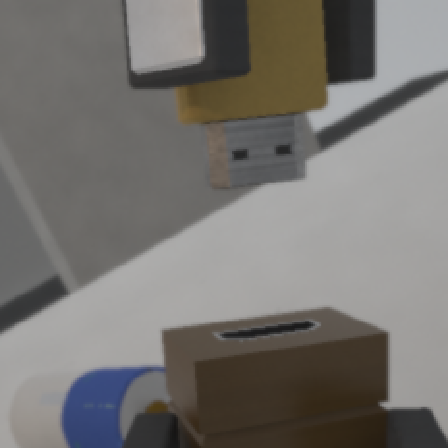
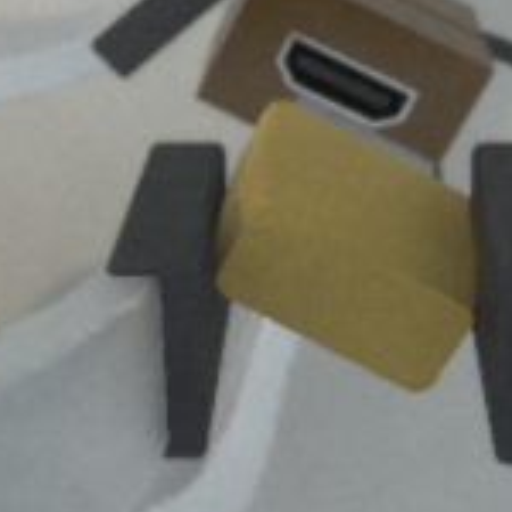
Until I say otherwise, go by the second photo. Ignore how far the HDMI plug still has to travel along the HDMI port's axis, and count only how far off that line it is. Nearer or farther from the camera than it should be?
nearer
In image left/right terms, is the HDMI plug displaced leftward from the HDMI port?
No
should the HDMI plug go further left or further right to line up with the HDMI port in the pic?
further left
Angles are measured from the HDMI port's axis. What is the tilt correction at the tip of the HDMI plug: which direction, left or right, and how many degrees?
Left, 2°
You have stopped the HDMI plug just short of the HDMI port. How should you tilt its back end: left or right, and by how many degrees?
Right, 2°
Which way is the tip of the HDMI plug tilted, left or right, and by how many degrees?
Right, 2 degrees
